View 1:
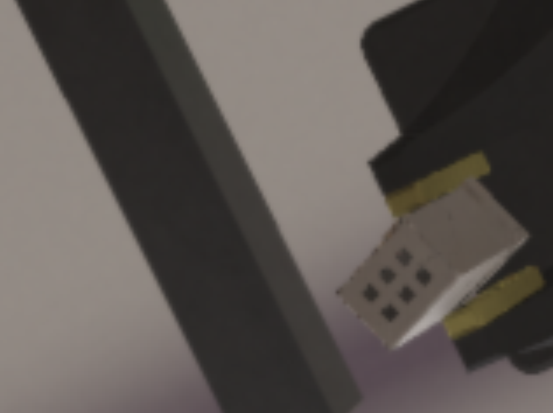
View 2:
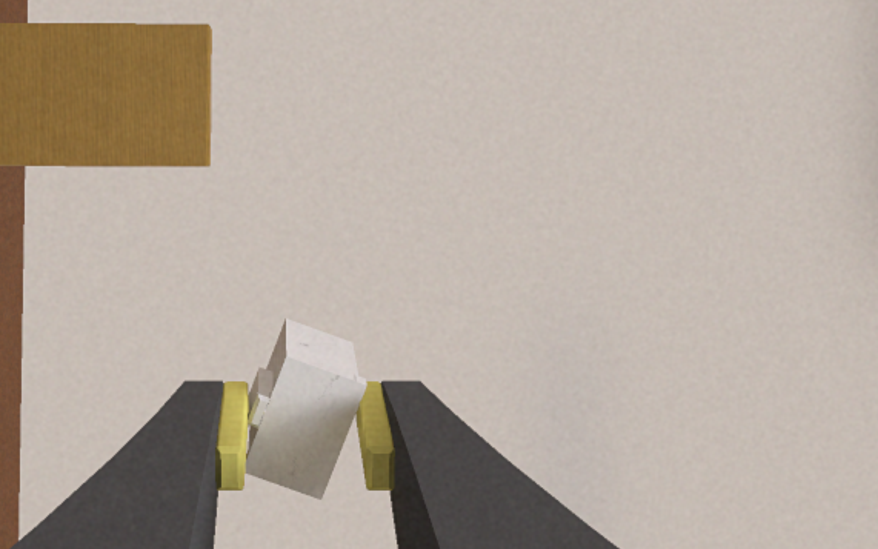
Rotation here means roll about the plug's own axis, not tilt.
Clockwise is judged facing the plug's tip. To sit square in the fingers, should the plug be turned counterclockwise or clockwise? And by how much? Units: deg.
clockwise, 20°
